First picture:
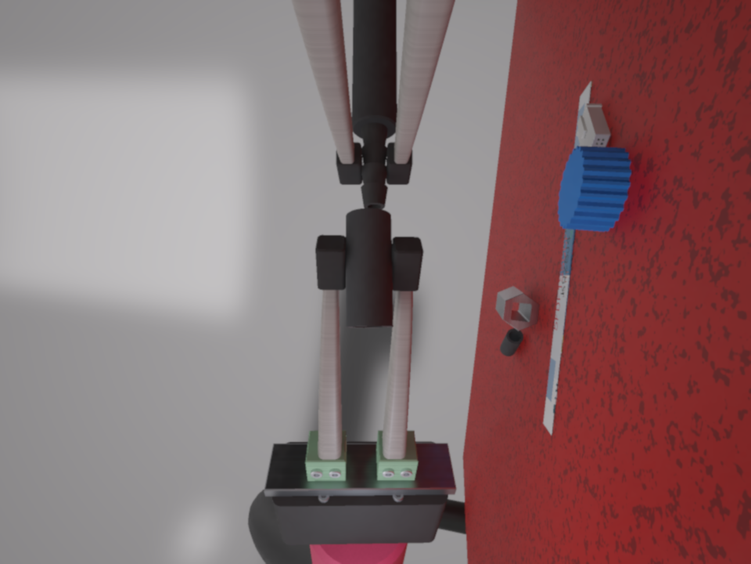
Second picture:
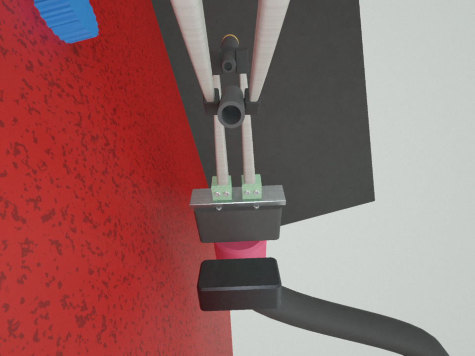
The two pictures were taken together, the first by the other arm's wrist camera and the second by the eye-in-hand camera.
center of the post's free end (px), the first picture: [374, 206]
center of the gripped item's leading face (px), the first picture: [368, 215]
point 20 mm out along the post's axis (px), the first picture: [374, 263]
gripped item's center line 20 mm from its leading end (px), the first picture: [369, 281]
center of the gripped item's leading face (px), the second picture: [232, 96]
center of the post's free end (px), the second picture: [228, 66]
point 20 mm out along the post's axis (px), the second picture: [227, 73]
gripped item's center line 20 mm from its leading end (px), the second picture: [231, 106]
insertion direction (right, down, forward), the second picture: [-0.01, -0.56, 0.83]
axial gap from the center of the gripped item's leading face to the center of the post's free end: 9 mm
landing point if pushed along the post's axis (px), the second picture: [232, 92]
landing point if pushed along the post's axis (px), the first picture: [368, 188]

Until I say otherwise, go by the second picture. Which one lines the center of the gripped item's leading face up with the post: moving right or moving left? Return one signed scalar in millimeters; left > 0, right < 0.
2

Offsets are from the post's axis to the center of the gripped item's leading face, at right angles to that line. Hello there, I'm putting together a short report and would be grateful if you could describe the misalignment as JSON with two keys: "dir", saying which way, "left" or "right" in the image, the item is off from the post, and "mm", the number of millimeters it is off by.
{"dir": "right", "mm": 2}

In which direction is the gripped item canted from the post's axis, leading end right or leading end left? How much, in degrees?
1 degree right

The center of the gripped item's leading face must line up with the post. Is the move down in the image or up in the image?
up

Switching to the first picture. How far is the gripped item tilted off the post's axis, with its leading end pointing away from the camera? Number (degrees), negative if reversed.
-1
